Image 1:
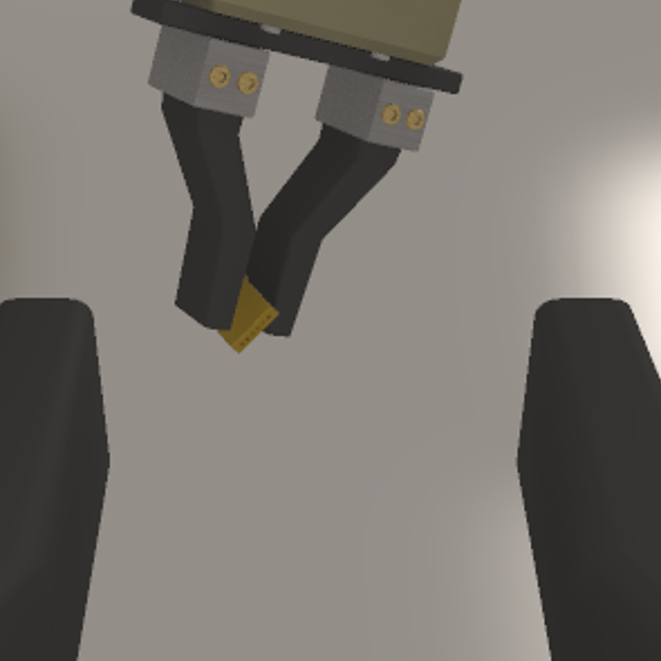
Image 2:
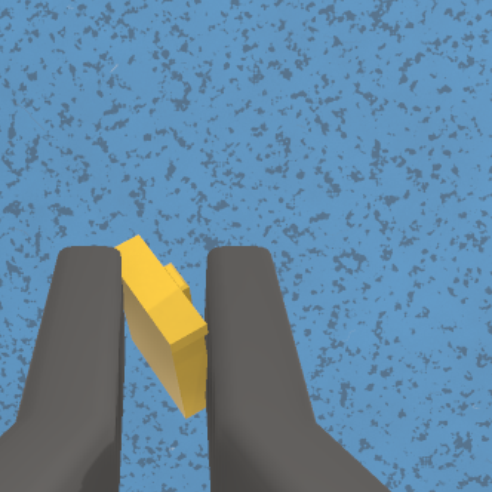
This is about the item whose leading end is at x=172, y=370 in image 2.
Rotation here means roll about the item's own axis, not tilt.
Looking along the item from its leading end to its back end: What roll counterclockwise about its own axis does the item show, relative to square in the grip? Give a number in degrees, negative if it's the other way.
-30
